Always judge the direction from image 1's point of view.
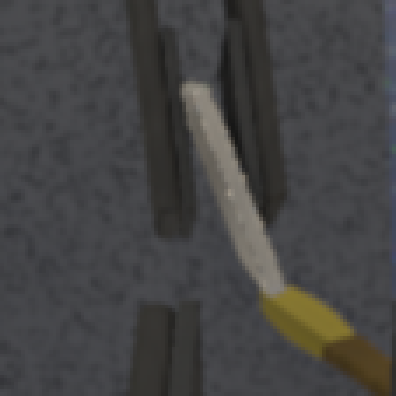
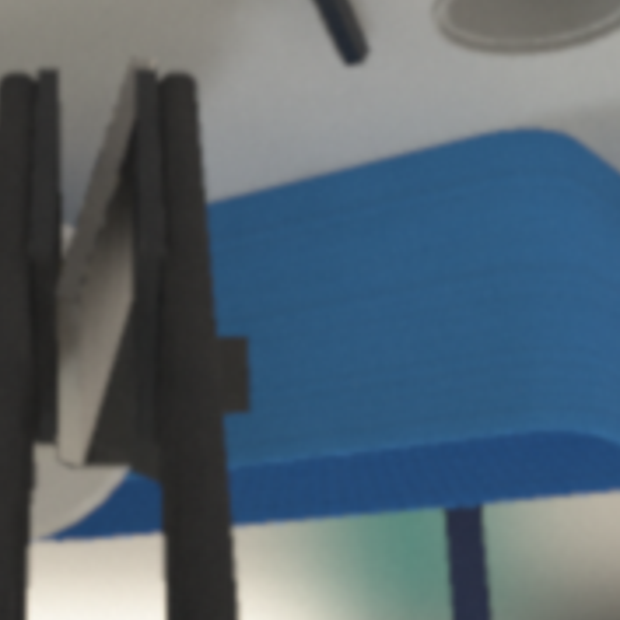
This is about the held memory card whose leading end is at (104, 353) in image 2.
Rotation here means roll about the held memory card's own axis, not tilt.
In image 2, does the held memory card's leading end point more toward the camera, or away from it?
away
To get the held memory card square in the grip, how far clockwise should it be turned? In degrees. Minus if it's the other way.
15
